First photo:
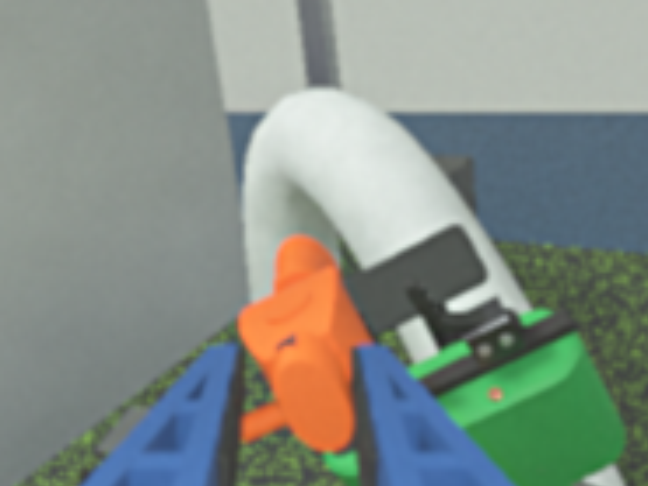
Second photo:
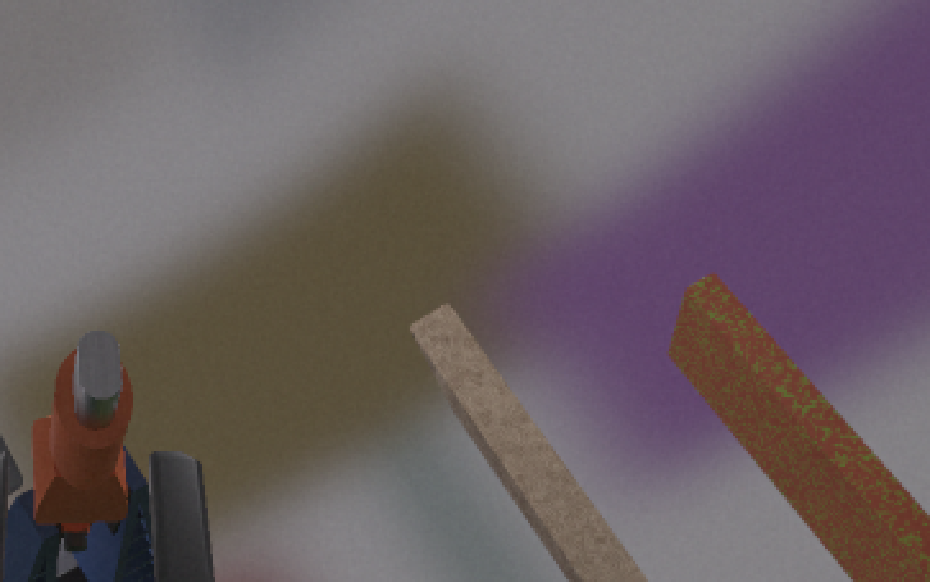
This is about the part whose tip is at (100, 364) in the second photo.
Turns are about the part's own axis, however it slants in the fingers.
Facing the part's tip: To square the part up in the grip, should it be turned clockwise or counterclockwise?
Counterclockwise

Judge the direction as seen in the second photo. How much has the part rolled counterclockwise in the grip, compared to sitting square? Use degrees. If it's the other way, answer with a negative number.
-27.3

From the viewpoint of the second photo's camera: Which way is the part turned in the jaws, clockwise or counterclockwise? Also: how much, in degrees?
Clockwise, 27.3 deg
